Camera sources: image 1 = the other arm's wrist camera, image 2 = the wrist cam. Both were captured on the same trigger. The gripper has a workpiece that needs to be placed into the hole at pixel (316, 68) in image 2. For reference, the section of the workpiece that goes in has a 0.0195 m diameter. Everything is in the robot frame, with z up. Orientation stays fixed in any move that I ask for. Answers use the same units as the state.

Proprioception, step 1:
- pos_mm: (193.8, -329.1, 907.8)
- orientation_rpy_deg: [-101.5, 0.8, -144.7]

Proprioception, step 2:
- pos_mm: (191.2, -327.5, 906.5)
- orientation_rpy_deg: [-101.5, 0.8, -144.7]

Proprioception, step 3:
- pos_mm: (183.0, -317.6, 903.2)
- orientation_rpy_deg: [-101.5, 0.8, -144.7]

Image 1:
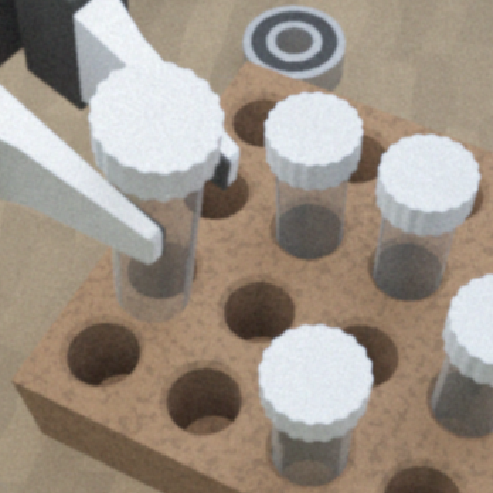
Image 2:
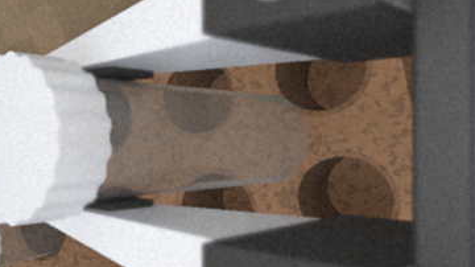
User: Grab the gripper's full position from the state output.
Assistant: (183.0, -317.6, 903.2)
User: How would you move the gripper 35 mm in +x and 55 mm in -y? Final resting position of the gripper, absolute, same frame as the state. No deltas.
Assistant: (218.0, -372.6, 903.2)
